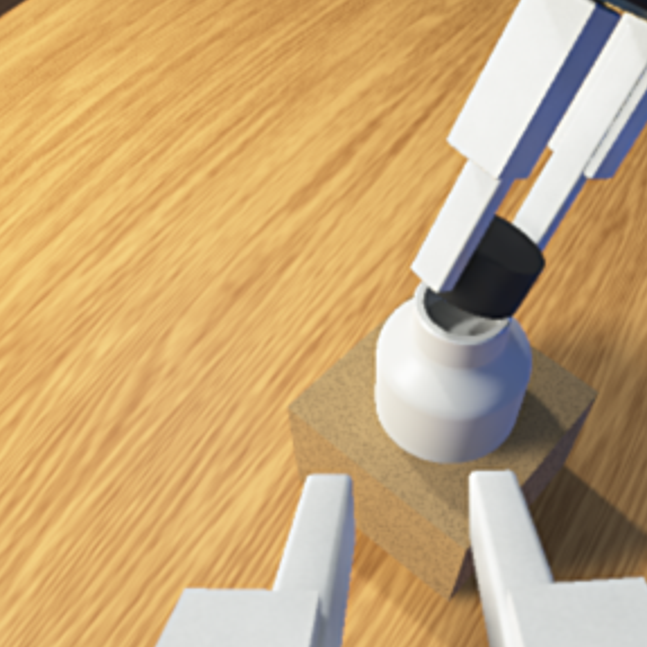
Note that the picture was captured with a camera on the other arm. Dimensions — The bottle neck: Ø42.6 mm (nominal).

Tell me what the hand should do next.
Tilt the held cap's top 18 degrees left and 21 degrees toward the camera, pivoting on its bottom. Then slide it straight on.
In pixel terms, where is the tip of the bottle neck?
(464, 302)
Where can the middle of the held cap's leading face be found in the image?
(467, 282)
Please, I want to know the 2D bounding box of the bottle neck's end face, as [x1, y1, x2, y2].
[416, 266, 511, 341]
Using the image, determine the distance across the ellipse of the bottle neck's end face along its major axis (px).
96 px
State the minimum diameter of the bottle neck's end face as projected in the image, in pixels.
74 px
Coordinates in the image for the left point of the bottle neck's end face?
(416, 294)
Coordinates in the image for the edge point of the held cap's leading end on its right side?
(517, 307)
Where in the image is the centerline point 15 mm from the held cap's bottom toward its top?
(484, 254)
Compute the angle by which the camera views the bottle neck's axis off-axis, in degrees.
39 degrees
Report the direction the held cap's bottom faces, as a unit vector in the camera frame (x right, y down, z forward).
[-0.42, 0.71, 0.56]
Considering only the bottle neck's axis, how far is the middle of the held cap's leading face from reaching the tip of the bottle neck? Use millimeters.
13.2 mm
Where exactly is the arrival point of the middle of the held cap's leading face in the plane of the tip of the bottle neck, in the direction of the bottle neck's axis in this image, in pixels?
(464, 302)
